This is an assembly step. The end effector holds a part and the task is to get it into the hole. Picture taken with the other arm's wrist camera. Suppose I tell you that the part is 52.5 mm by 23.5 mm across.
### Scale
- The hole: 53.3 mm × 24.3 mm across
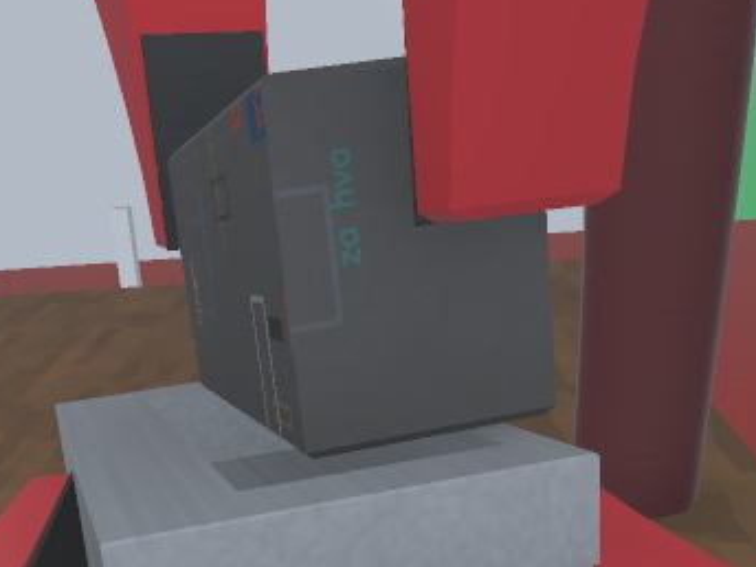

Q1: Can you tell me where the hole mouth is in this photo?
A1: (285, 417)
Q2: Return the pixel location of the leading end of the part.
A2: (340, 399)
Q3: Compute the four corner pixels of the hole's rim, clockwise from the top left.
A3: (146, 401), (314, 374), (503, 443), (236, 491)
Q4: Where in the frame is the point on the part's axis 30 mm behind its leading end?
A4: (308, 122)
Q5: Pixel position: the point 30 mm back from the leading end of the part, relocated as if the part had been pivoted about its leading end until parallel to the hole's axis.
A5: (316, 121)
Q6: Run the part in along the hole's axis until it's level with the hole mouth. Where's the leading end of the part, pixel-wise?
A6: (341, 406)
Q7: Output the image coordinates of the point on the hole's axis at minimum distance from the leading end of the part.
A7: (285, 411)
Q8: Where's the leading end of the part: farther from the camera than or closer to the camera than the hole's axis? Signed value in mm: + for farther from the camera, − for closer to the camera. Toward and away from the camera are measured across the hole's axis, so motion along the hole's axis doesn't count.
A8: 3.5
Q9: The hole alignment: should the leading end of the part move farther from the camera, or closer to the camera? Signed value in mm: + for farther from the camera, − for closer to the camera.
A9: -3.5
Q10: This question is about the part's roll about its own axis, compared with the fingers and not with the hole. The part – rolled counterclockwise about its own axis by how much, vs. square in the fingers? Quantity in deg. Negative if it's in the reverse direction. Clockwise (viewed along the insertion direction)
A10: -12.7
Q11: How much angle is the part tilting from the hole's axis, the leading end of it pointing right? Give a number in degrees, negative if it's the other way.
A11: 1.5
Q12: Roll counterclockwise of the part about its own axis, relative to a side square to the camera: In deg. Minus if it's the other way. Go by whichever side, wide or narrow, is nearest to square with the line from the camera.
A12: 17.2
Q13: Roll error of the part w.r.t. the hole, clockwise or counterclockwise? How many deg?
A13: Clockwise, 1.2°
